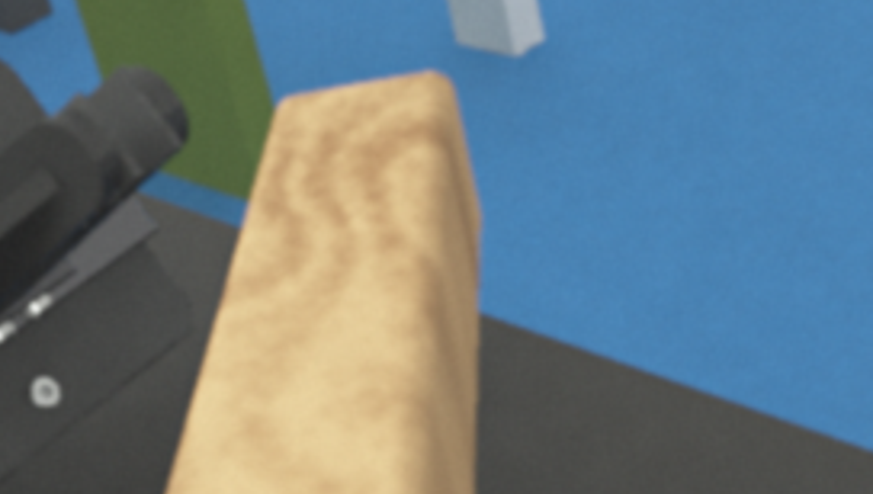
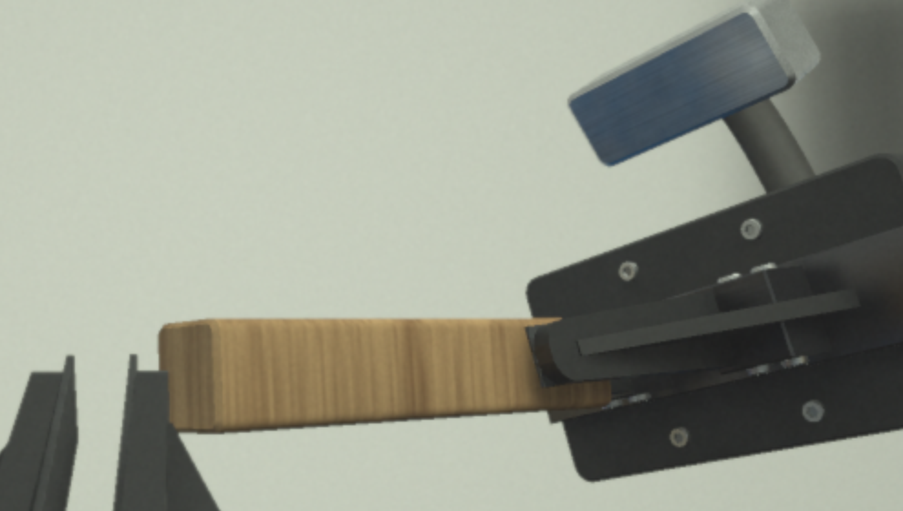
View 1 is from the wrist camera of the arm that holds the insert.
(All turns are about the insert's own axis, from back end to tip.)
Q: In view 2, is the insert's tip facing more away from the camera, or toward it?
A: Toward
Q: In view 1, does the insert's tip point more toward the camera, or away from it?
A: Away
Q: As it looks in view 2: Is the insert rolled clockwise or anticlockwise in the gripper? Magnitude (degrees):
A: 11° clockwise
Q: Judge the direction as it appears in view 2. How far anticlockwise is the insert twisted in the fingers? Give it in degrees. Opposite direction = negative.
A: -11
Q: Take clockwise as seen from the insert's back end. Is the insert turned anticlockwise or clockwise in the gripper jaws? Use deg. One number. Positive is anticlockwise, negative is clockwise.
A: 11
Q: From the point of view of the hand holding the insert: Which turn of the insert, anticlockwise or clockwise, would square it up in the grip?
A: Clockwise
